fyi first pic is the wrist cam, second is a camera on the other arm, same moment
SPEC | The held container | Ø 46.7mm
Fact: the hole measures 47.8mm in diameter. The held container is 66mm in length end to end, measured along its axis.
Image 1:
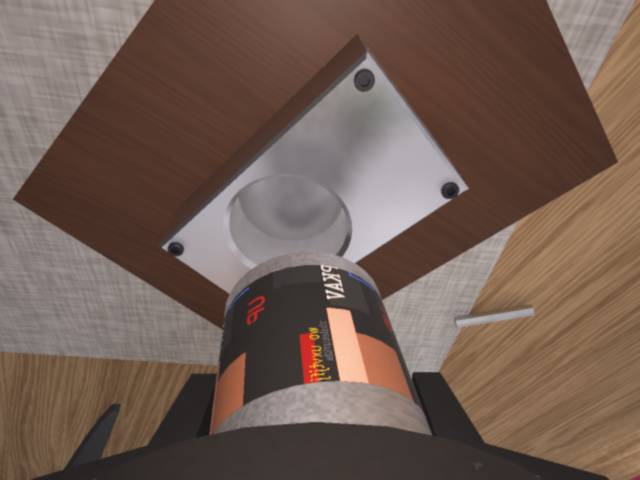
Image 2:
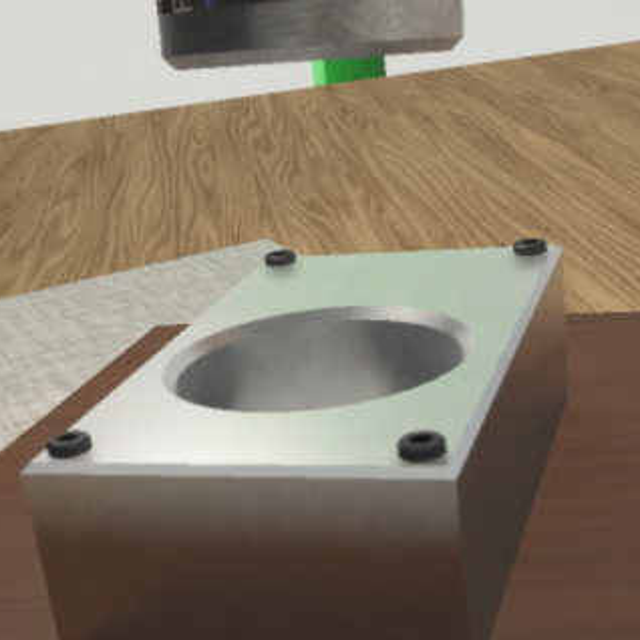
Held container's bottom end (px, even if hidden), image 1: (303, 310)
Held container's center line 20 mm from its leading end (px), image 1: (310, 363)
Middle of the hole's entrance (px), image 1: (288, 232)
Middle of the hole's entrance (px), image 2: (317, 353)

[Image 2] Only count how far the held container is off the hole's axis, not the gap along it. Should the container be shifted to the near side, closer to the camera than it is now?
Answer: Yes

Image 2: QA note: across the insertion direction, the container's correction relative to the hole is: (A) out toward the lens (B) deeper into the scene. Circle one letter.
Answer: A
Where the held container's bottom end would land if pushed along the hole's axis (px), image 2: (344, 338)
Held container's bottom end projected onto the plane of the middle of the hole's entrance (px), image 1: (306, 226)
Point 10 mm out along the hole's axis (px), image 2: (309, 295)
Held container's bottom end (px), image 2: (312, 61)
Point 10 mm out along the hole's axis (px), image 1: (286, 247)
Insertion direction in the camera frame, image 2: [0.13, 0.91, 0.39]

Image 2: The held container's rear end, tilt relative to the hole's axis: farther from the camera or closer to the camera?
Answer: Farther

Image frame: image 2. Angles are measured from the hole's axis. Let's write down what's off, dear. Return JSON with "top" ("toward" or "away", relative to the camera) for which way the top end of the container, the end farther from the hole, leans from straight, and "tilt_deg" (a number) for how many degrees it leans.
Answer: {"top": "away", "tilt_deg": 6}
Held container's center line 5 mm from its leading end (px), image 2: (310, 27)

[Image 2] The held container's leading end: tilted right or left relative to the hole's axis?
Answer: Left

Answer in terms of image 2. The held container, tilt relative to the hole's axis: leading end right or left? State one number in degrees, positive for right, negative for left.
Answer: -3
